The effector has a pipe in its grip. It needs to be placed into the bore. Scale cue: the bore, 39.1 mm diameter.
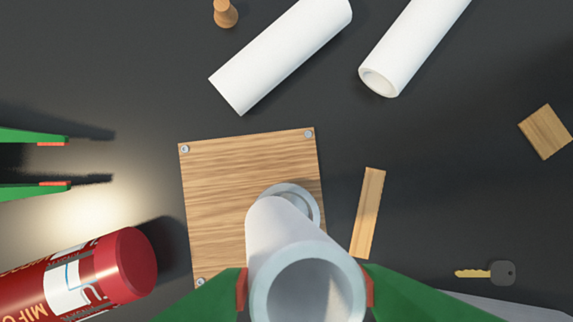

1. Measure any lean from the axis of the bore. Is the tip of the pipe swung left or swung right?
It's swung left.
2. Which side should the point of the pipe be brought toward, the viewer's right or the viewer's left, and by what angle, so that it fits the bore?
The viewer's right, 7°
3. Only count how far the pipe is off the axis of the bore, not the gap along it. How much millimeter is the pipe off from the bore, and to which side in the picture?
9.3 mm to the left
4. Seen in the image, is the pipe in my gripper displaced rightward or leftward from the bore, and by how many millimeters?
Leftward, 9.3 mm
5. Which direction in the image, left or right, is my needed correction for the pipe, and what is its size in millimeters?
Right, 9.3 mm
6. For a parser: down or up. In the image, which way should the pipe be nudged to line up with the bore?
down
